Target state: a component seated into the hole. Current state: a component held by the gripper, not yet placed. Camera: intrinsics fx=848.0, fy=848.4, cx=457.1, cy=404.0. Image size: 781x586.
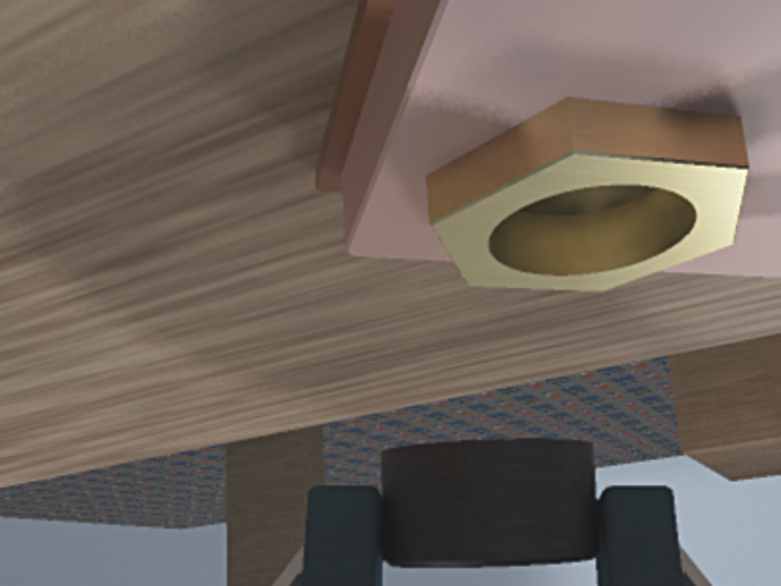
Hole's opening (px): (590, 235)
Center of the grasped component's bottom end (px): (486, 449)
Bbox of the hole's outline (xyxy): [488, 184, 696, 275]
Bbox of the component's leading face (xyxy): [380, 438, 593, 457]
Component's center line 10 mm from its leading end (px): (489, 525)
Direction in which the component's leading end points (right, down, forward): [-0.04, -0.99, 0.14]
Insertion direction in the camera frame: [-0.08, -0.97, 0.24]
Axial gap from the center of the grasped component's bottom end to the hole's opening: 37.6 mm
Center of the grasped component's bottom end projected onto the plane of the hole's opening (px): (464, 193)
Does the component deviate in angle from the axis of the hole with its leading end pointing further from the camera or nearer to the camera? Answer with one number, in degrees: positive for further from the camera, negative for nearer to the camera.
-6
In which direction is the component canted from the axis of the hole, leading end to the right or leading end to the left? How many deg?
Right, 3°
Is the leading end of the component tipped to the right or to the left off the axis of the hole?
Right
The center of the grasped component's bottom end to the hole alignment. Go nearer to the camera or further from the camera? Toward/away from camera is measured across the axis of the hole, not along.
Further
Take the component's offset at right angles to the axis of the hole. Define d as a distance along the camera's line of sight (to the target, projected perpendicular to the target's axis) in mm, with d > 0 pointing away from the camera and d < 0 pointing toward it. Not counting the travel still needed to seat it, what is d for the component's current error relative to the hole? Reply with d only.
-20.2
